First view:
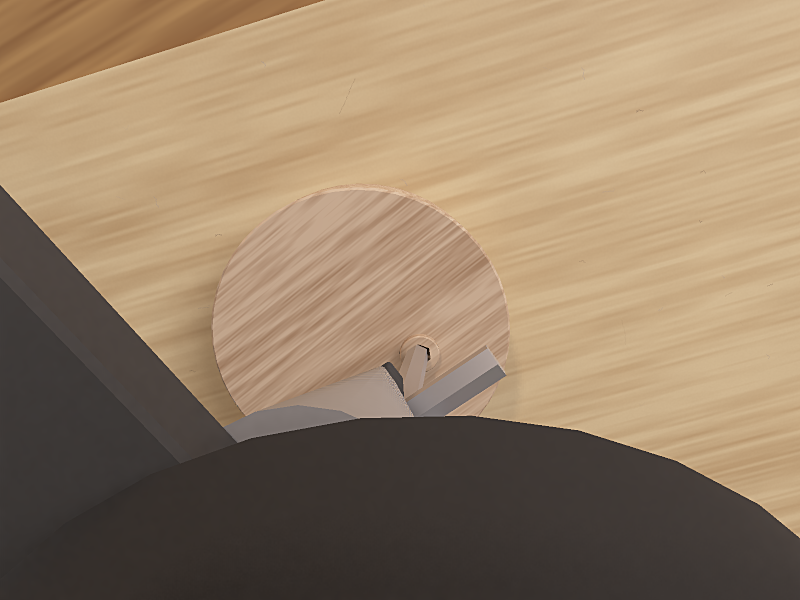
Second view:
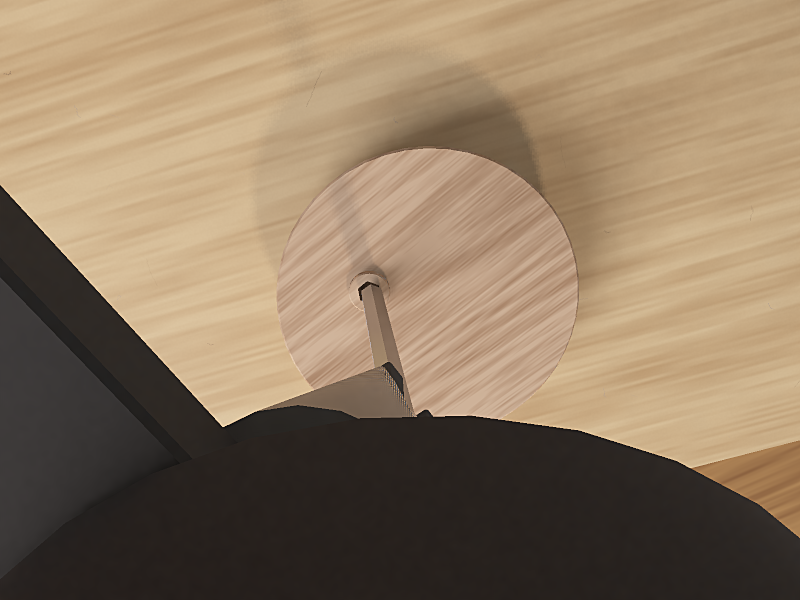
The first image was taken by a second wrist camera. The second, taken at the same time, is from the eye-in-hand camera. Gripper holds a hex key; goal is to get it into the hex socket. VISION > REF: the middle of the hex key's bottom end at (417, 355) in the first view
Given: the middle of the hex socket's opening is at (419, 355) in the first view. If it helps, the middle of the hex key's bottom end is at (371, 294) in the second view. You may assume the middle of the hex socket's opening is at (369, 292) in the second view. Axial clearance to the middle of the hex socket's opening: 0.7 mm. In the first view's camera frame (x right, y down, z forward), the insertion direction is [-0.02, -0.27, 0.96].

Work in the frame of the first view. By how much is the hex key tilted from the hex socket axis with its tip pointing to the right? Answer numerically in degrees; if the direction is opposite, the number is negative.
5
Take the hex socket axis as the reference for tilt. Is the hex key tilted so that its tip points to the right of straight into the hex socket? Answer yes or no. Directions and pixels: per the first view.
yes
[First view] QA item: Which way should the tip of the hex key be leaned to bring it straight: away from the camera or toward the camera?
The tip should be leaned 11° toward the camera.
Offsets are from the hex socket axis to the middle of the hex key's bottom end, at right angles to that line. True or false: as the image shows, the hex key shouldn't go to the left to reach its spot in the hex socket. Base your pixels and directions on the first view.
True
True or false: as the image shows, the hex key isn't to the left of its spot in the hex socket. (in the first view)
False
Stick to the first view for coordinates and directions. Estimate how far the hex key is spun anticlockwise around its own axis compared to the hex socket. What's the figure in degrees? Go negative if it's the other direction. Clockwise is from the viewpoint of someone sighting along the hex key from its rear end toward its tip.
-3
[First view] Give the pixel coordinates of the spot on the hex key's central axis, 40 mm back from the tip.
(408, 386)
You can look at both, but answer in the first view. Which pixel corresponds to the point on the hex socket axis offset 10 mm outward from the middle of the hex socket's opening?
(421, 366)
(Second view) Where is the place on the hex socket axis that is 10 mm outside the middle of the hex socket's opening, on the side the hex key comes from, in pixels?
(368, 301)
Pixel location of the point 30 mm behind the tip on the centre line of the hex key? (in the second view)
(381, 339)
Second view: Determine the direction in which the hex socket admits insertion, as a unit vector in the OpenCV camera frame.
[-0.02, -0.27, 0.96]
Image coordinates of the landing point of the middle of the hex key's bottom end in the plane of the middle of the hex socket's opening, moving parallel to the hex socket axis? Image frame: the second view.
(371, 293)
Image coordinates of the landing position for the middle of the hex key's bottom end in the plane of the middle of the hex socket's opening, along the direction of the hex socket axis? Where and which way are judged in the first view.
(417, 354)
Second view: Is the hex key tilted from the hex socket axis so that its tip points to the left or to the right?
Left
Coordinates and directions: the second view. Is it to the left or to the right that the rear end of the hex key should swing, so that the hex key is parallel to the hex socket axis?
Left
